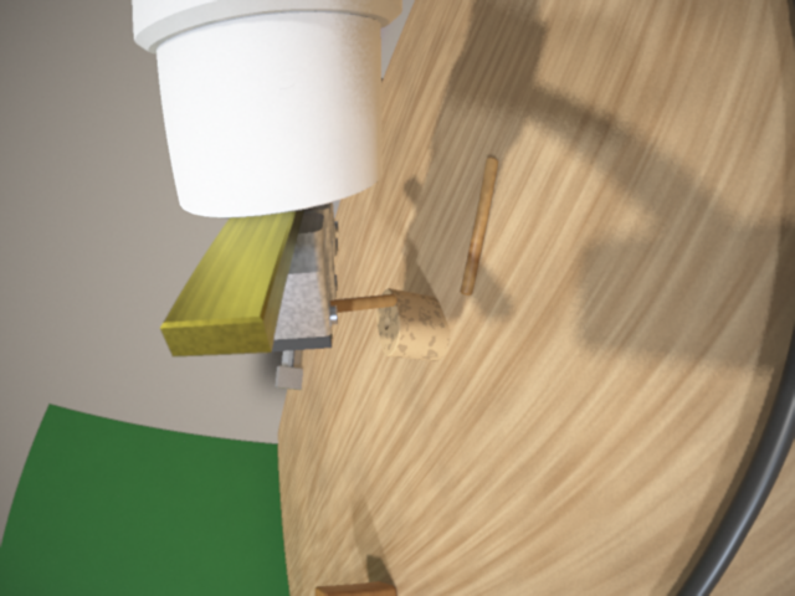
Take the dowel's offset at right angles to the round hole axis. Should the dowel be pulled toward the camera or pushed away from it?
pushed

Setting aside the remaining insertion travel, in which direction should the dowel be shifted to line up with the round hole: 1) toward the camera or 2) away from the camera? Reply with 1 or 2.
2

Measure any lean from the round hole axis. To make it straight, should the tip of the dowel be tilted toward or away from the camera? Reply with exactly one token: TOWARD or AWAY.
TOWARD

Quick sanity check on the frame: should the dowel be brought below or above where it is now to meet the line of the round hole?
Below

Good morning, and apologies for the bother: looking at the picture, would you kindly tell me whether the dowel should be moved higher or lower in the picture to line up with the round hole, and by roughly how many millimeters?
Lower, by 9.5 mm

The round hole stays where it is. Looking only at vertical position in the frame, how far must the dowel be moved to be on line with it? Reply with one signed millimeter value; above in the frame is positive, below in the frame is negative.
-9.5 mm

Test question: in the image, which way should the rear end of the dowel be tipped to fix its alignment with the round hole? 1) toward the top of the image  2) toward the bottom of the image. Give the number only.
1
